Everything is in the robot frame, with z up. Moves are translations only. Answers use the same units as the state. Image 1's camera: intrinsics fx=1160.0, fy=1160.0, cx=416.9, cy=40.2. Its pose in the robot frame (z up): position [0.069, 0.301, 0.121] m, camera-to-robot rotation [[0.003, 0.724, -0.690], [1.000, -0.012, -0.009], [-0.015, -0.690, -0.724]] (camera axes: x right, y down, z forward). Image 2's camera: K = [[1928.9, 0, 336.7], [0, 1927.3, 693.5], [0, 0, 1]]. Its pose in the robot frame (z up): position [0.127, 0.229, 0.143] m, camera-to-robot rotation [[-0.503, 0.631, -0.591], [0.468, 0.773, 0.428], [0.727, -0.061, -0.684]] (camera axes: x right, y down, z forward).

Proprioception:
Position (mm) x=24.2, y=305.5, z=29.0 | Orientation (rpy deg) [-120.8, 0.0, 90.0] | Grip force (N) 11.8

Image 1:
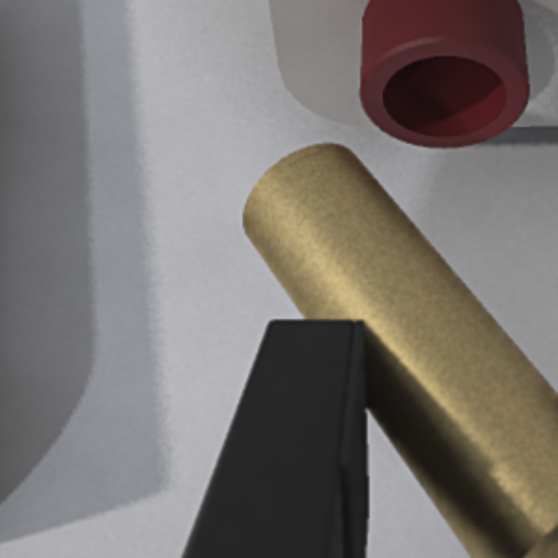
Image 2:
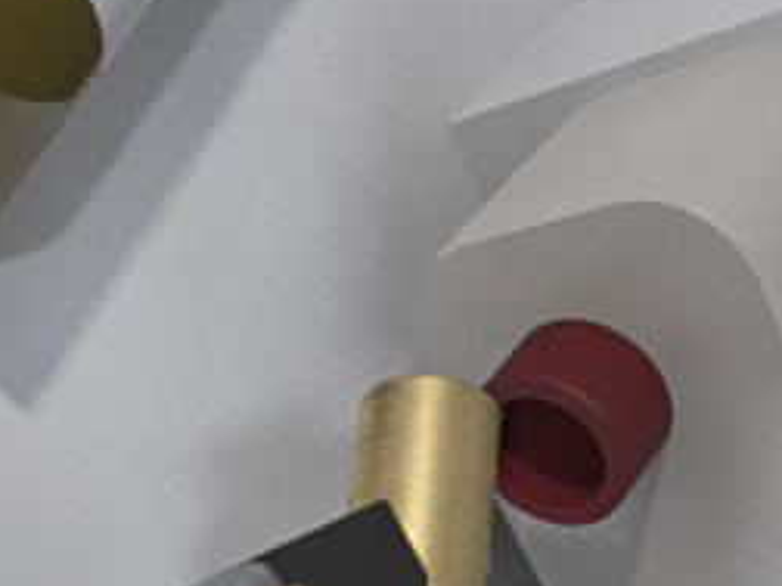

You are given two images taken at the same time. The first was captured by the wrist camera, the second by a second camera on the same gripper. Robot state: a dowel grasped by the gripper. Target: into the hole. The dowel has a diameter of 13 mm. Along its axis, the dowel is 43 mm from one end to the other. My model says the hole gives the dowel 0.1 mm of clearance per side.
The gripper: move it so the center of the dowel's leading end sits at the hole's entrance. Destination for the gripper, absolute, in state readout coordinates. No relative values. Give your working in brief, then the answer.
Now at x=24.2, y=305.5, z=29.0
Move by x=-13.6, y=14.3, z=-1.9
x: 24.2 - 13.6 = 10.6
y: 305.5 + 14.3 = 319.8
z: 29.0 - 1.9 = 27.1
So: x=10.6, y=319.8, z=27.1
